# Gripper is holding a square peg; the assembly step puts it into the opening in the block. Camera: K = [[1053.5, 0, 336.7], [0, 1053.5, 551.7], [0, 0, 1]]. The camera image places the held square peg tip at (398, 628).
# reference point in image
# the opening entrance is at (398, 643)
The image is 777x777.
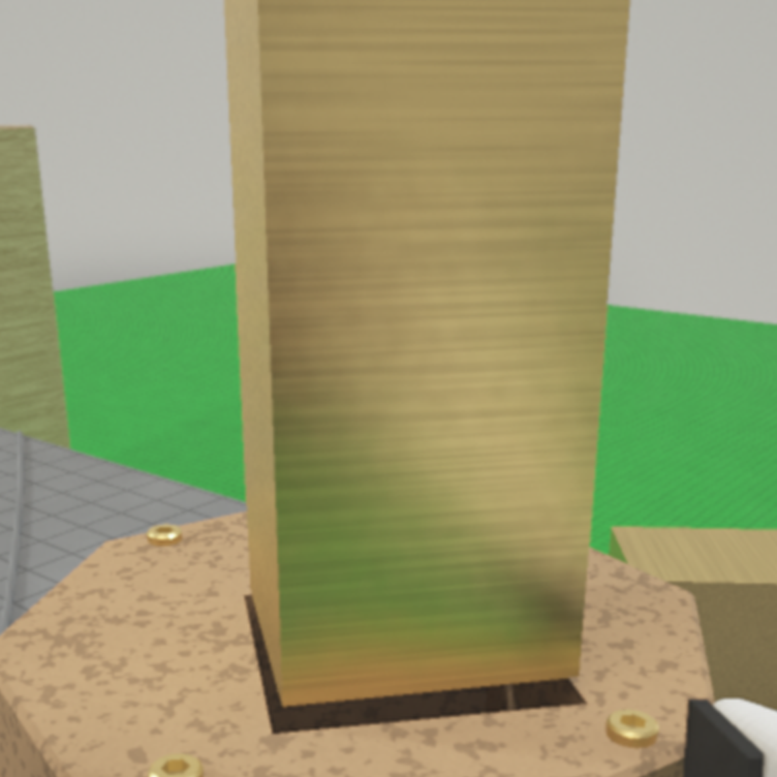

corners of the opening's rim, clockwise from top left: (243, 594), (492, 575), (588, 704), (271, 734)
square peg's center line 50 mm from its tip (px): (402, 217)
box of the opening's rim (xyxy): [243, 575, 588, 734]
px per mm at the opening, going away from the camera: 3.7
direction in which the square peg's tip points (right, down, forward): [0.01, 0.94, 0.35]
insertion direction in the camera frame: [0.01, 0.92, 0.39]
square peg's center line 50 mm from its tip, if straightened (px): (406, 218)
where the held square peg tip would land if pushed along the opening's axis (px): (398, 643)

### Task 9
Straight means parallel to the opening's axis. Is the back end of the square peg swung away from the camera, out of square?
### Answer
Yes

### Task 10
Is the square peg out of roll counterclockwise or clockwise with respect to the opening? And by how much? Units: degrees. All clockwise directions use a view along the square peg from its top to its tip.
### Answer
counterclockwise, 1°

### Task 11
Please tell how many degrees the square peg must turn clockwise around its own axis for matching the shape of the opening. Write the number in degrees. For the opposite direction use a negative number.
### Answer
1
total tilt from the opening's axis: 2°
